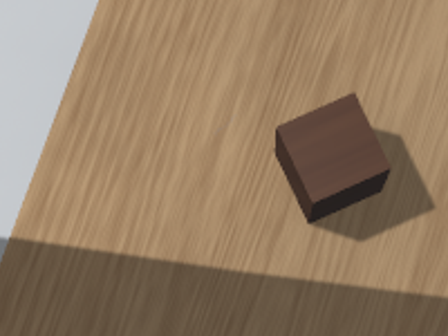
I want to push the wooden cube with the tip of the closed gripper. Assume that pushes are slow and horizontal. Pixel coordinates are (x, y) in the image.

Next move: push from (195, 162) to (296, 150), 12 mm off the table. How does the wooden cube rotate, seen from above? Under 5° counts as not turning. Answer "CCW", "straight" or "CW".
CW

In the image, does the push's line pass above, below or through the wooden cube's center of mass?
Above it

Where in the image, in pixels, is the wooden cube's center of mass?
(330, 160)
